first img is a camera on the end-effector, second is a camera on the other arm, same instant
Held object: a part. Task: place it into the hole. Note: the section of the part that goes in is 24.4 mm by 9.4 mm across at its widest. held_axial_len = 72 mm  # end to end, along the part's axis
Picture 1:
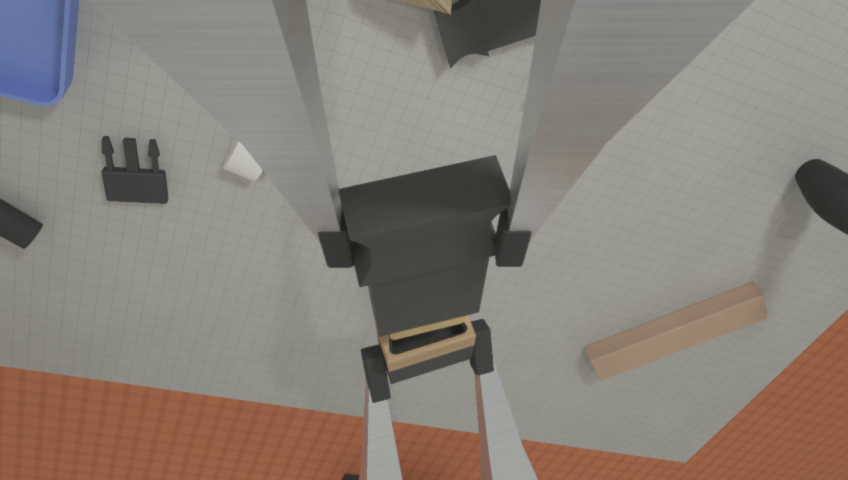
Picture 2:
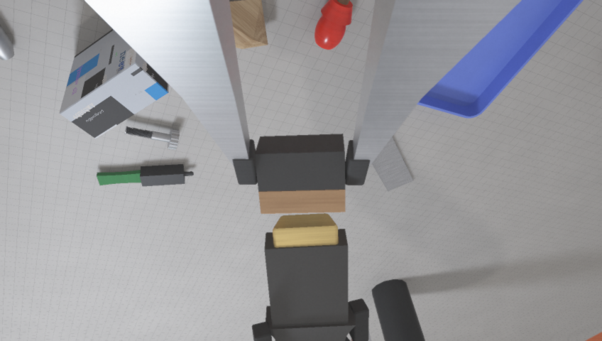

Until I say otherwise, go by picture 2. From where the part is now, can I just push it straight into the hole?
Not yet. Twist the part 3 degrees counterclockwise, as seen from its tail end. Then push it straight in.
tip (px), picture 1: x=424, y=318
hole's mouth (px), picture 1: x=424, y=328
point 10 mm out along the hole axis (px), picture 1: x=424, y=316
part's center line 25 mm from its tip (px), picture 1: x=425, y=285
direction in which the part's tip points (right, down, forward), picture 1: [0.00, 0.49, 0.87]
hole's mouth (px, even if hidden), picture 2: x=303, y=202
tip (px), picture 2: x=304, y=220
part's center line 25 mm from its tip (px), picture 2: x=307, y=272
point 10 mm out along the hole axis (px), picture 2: x=305, y=225
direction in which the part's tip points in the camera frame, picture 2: [-0.05, -0.89, -0.46]
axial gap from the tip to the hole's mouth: 8 mm
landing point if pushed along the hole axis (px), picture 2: x=303, y=202
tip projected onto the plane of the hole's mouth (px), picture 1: x=424, y=327
